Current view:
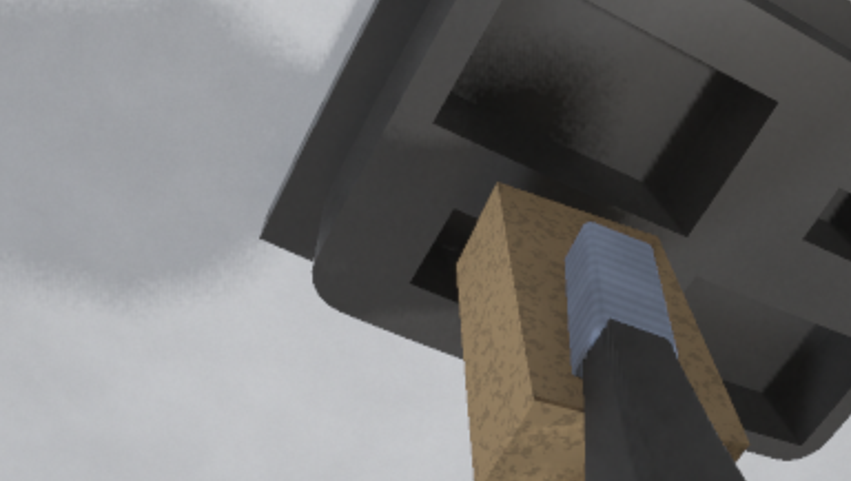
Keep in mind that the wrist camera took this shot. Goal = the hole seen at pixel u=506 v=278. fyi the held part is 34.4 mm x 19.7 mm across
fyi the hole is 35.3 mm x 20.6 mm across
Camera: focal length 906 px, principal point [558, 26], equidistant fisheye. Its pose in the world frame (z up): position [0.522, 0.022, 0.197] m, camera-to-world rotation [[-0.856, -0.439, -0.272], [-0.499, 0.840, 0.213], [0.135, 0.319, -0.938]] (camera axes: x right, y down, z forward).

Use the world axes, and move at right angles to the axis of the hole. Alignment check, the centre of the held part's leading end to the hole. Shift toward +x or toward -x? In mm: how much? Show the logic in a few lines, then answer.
Move to the right ≈ -11.3 mm, along [-0.78, -0.63, 0.00]
Move away from the viewer ≈ 11.1 mm, along [-0.63, 0.78, 0.00]
x: -11.3 × -0.78 + 11.1 × -0.63 = 1.8 mm
Final answer: +x, 1.8 mm

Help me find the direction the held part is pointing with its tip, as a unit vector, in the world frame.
[0.00, 0.00, -1.00]

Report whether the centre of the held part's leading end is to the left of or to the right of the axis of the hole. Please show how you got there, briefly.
Tip at [558, 250], hole at [506, 278]
Gap along the axis ≈ 10.0 mm
Pushed straight in, it lands at [551, 224]
Its miss has a component of 54.6 px to the right
Scale that way ≈ 4.84 px/mm
Offset = 54.6 / 4.84 = 11.3 mm
Final answer: Right

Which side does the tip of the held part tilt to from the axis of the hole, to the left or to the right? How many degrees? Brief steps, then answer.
Tip at [558, 250]
10 mm back along its center line: [565, 279]
If it were straight, that would be at [565, 279]
The difference has a component of 0.0 px to the right
At about 5.41 px/mm, that's 0.0 / 5.41 = 0.0 mm
Its back end leans asin(0.0 / 10) = 0° that way
Final answer: 0°

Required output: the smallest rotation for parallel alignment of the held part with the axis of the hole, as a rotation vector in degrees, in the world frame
[0, 0, 0]

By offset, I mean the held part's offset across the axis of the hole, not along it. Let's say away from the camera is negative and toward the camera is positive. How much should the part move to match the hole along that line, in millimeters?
-11.1 mm

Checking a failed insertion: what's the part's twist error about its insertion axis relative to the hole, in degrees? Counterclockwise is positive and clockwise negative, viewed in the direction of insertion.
5°

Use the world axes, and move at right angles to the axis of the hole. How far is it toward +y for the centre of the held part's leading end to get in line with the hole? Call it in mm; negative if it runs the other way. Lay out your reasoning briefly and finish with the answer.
Move to the right ≈ -11.3 mm, along [-0.78, -0.63, 0.00]
Move away from the viewer ≈ 11.1 mm, along [-0.63, 0.78, 0.00]
y: -11.3 × -0.63 + 11.1 × 0.78 = 15.8 mm
Final answer: 15.8
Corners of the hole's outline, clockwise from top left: [453, 208], [602, 270], [554, 340], [409, 283]
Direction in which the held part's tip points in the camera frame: [-0.14, -0.32, 0.94]
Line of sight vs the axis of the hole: 35°
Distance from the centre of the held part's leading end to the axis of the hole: 15.8 mm
